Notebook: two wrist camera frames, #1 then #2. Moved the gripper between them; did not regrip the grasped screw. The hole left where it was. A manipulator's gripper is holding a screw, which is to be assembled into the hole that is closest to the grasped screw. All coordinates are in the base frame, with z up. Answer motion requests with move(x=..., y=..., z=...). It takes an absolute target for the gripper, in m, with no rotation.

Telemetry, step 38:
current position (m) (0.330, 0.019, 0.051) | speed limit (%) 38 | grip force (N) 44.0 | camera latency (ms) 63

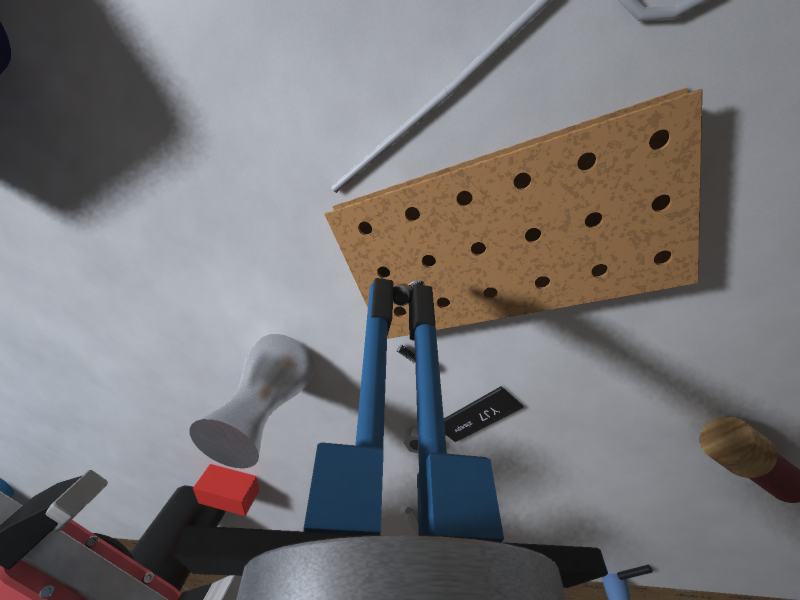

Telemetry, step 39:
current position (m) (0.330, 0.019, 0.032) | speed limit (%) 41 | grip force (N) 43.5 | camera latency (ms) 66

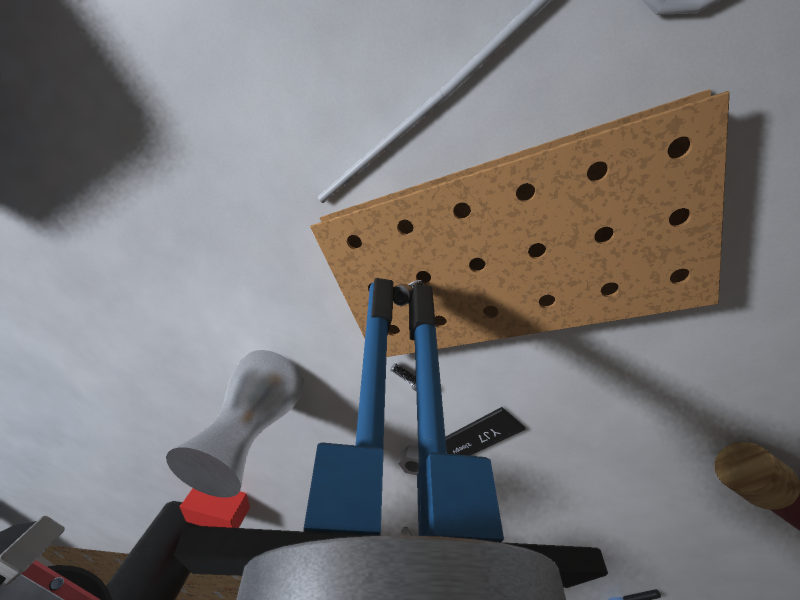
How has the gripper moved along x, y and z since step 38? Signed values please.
(0.000, 0.000, -0.019)
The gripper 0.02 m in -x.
move(x=0.310, y=0.019, z=0.032)
